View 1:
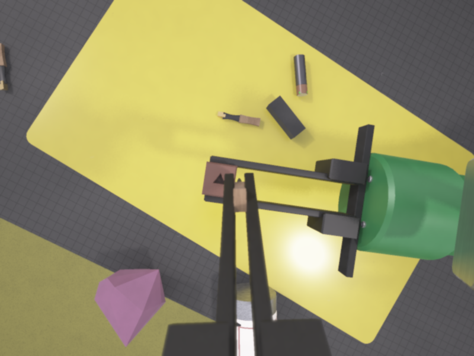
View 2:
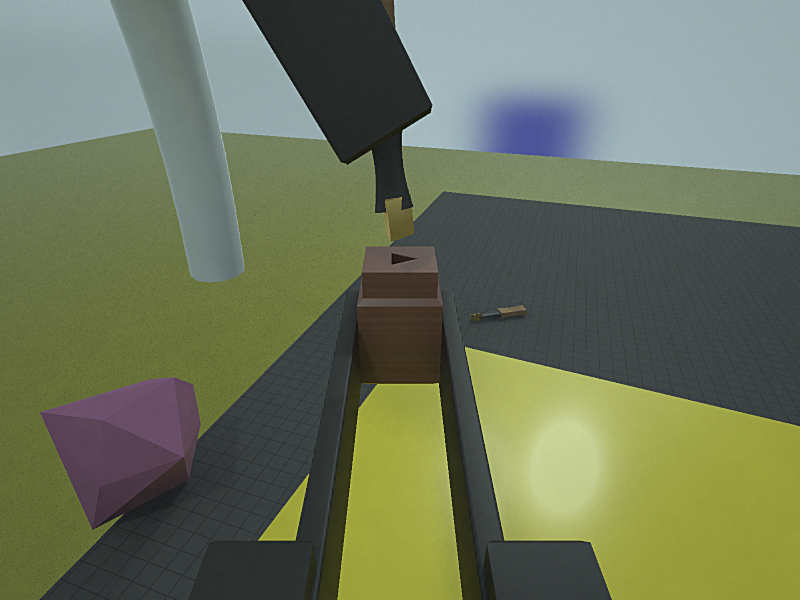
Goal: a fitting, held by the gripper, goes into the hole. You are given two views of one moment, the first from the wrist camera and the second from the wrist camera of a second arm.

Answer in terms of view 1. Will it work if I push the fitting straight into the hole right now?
Not yet. Swing the fitting's rear end 4 degrees to the right and 6 degrees toward the top of the picture, pivoting on its leading end. Twist it 11 degrees clockwise, as seen from its rear end. Move the fitting 12.2 mm to the left and 2.4 mm toward the top of the picture. Then push it straight in.
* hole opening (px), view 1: (219, 180)
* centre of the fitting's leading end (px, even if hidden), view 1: (239, 184)
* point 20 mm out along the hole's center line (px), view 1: (220, 180)
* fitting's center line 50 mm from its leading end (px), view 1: (239, 198)
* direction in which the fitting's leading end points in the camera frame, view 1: [0.00, -0.11, 0.99]
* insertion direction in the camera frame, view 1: [-0.07, 0.00, 1.00]
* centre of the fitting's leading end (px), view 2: (397, 236)
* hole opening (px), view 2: (400, 258)
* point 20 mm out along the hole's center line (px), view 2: (400, 187)
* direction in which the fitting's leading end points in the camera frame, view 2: [0.11, 0.90, 0.41]
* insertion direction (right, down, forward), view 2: [0.00, 0.88, 0.47]
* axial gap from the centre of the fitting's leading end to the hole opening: 11.1 mm
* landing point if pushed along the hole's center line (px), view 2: (397, 277)
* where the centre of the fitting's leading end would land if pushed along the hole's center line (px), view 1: (238, 184)
